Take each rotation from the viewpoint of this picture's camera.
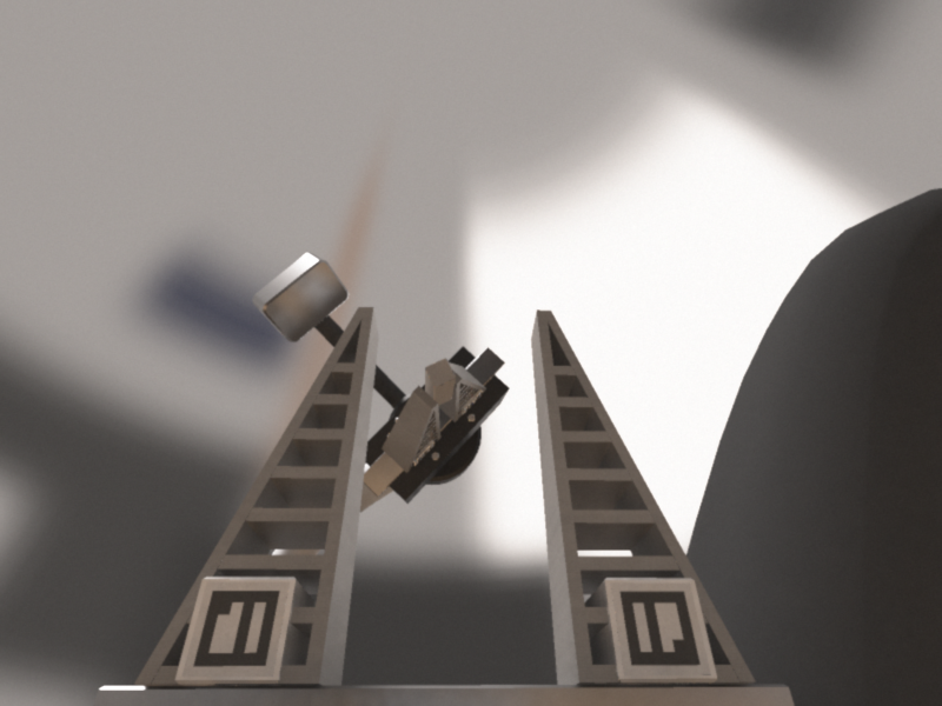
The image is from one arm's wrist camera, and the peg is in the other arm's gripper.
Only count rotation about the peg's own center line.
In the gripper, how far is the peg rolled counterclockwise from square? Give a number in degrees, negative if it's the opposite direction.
-21.0

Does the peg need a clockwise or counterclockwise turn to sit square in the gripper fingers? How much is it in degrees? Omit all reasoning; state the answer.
21.0° counterclockwise
